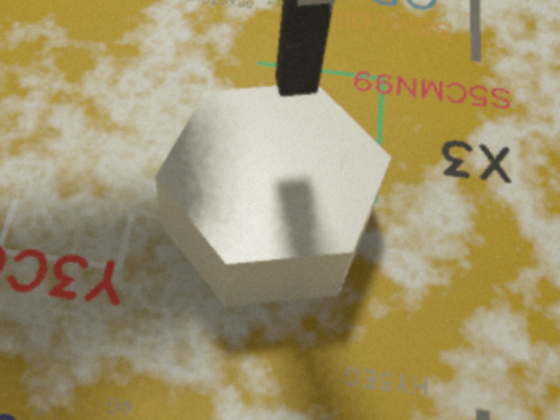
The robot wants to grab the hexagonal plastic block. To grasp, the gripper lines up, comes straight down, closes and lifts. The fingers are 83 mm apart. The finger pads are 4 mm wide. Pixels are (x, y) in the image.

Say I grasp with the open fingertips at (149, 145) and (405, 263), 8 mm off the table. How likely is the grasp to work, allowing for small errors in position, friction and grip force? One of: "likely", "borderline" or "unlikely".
likely
